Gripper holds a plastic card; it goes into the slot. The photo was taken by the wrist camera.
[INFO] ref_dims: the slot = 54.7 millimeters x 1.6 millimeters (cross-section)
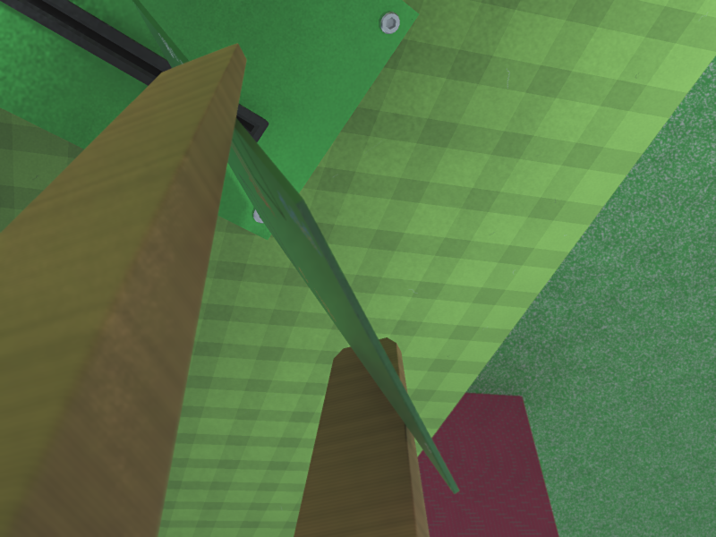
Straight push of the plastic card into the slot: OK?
Not yet. Roll the plastic card 28.2 deg counterclockwise, as seen from its tail end. Move the plastic card 8.7 mm left and 9.0 mm up in the image. Then guide it straight in.
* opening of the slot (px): (144, 65)
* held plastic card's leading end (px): (204, 119)
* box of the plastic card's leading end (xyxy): [134, 2, 262, 215]
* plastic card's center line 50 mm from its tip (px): (289, 233)
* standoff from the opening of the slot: 10.1 mm
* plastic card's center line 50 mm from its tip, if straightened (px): (289, 226)
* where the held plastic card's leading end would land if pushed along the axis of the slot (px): (192, 103)
